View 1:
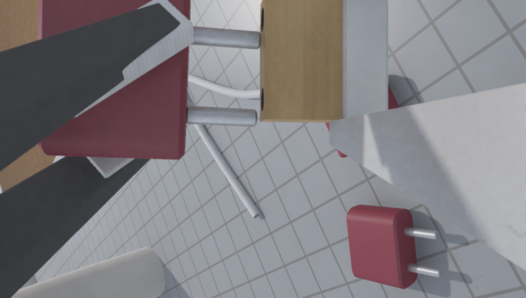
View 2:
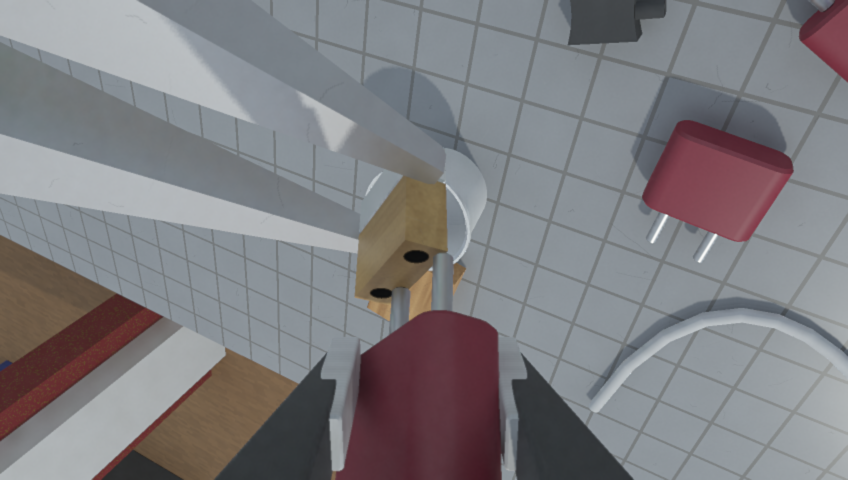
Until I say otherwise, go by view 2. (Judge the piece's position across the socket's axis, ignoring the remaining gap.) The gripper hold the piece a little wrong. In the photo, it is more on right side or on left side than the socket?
Right side
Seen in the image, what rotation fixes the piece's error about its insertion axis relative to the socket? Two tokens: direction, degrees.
anticlockwise 3
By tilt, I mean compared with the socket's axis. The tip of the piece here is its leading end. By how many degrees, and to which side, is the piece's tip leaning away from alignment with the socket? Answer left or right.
2 degrees, right
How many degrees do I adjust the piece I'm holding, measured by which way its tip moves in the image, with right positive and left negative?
-2°
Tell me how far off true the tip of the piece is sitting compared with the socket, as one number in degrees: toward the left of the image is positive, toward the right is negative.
-2°
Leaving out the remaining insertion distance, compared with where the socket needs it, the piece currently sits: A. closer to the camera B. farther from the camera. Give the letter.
A
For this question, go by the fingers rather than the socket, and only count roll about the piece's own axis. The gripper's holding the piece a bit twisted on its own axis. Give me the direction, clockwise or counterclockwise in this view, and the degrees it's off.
Clockwise, 30°
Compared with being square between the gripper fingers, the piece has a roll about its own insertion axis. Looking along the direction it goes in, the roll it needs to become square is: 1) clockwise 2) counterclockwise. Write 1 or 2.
2
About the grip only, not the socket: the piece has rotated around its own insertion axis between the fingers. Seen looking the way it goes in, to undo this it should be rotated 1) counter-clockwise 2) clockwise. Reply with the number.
1
